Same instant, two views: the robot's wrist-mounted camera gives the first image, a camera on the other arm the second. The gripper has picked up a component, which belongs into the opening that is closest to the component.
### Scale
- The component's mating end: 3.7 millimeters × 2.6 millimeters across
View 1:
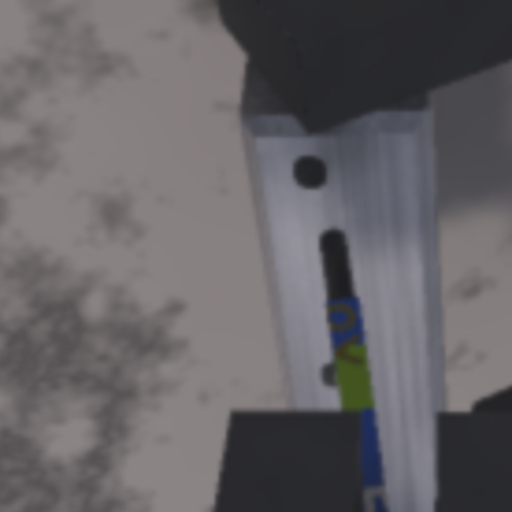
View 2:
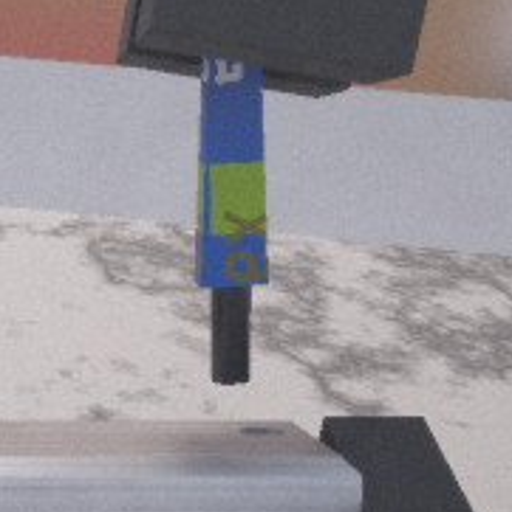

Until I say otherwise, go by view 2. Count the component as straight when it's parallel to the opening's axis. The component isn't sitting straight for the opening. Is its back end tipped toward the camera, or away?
Toward
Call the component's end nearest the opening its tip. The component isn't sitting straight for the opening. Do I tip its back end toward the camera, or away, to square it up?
Away
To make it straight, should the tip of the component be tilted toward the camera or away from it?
The tip should be tilted 9.1° toward the camera.
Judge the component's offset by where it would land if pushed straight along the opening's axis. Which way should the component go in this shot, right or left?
It should go right.
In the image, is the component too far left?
Yes
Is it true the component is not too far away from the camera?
Yes
